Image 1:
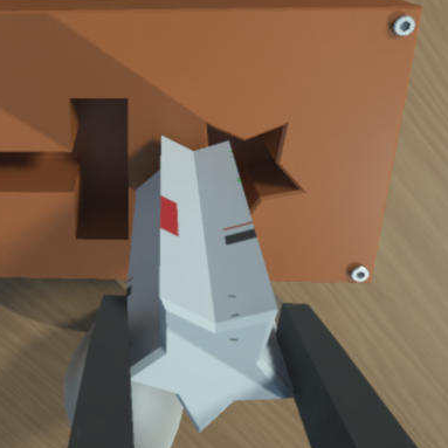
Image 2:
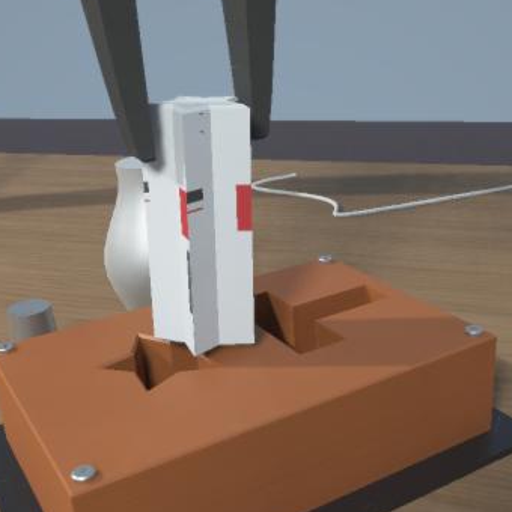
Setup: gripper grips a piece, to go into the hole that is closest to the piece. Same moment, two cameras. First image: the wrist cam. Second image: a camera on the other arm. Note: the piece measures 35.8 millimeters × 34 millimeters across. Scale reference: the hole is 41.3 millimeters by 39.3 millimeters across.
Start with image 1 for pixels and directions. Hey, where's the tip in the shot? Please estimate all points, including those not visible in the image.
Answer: (190, 177)

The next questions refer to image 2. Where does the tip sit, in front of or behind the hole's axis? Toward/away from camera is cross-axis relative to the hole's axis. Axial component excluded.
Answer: Behind

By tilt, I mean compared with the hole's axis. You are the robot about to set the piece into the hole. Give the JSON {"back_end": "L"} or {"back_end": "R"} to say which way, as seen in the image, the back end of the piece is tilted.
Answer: {"back_end": "R"}

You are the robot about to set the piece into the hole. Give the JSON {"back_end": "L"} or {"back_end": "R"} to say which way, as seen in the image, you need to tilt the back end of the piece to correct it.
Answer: {"back_end": "L"}

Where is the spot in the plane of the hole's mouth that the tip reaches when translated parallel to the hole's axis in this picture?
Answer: (208, 342)

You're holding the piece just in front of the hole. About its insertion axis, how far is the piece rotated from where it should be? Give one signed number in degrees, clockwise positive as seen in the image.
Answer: +3.8°

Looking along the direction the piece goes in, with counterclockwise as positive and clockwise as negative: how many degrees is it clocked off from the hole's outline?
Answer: -3.8°

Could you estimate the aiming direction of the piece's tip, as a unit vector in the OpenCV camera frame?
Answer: [0.01, 0.93, 0.36]

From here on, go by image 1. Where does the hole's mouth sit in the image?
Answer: (242, 173)

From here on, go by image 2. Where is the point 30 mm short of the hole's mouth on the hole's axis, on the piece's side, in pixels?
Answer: (152, 277)

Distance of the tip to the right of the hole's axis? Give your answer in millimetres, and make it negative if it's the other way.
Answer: 16.5

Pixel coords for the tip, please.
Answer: (207, 336)

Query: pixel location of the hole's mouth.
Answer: (162, 357)

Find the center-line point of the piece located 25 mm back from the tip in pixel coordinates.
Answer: (204, 270)

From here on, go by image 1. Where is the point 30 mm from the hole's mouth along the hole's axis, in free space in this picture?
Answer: (261, 220)

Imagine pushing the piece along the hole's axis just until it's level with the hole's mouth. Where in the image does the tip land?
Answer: (189, 174)

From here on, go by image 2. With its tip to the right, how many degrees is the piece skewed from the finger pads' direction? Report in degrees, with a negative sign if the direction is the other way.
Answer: -5.2
